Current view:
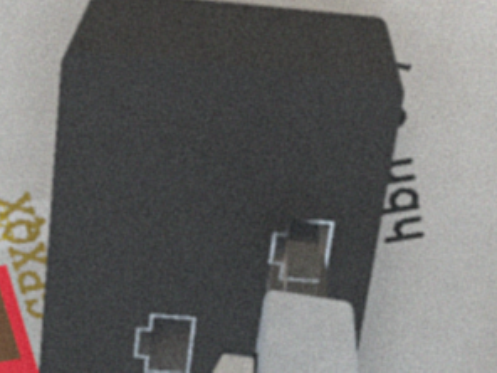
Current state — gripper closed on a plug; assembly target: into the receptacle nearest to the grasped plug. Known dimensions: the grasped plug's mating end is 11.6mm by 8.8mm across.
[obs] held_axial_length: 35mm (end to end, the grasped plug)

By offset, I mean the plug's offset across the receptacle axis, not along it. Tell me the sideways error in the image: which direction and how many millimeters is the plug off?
Left, 1.1 mm
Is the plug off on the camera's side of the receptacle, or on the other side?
the camera's side
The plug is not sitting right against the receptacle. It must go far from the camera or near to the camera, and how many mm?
Far from the camera, by 1.1 mm.
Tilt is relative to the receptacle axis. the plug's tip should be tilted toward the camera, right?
yes
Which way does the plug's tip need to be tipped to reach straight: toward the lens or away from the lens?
Toward the lens, by 11.5°.
